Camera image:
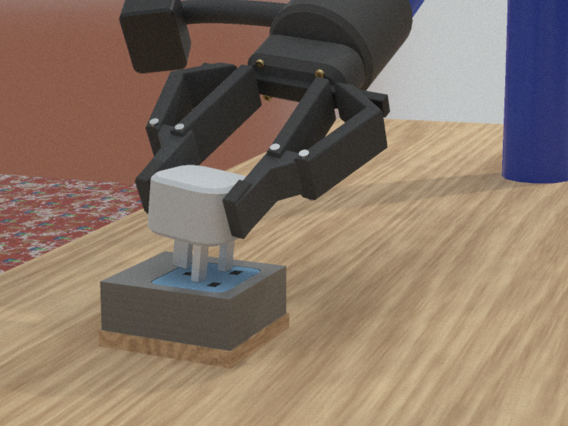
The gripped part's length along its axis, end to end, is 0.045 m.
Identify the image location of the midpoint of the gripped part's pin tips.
(194, 270)
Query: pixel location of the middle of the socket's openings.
(206, 276)
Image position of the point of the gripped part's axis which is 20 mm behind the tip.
(198, 229)
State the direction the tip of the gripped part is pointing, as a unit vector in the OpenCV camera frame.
[-0.08, 0.96, 0.25]
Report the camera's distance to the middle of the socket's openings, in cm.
55.1 cm
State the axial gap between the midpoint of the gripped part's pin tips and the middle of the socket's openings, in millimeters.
1.5
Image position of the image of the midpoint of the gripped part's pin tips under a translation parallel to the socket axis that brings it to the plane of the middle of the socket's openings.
(194, 273)
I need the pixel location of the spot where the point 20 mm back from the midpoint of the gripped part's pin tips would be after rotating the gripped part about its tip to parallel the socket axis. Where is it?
(194, 228)
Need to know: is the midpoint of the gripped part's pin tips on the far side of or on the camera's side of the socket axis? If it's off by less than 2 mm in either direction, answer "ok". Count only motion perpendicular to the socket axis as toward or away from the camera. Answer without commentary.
Far side
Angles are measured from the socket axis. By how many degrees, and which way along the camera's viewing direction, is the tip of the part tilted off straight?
2.7° away from the camera
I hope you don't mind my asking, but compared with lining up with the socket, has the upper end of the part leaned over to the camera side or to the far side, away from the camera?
Camera side
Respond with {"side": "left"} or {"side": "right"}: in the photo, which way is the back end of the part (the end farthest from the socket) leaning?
{"side": "right"}
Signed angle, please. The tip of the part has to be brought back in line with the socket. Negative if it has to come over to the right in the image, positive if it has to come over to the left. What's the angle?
-5.2°
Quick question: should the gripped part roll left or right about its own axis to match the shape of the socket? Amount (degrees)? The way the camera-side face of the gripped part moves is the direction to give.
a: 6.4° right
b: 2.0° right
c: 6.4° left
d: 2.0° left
a
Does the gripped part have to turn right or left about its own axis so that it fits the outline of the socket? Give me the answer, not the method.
Right
